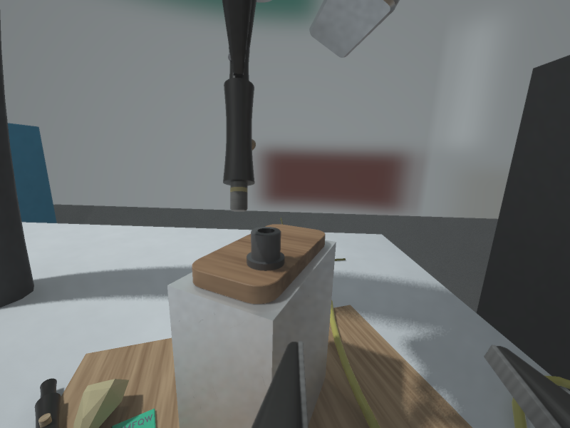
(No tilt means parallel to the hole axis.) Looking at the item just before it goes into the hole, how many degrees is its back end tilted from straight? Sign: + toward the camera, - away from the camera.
-18.4°
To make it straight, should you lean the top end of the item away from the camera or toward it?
toward
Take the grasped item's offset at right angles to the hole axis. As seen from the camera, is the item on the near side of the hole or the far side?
near
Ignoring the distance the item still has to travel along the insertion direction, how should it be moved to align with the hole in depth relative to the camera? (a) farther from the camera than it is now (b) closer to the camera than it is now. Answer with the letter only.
a
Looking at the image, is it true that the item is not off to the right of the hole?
Yes
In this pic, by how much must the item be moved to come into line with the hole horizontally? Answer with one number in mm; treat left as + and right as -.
-11.6 mm
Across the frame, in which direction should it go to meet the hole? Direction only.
right
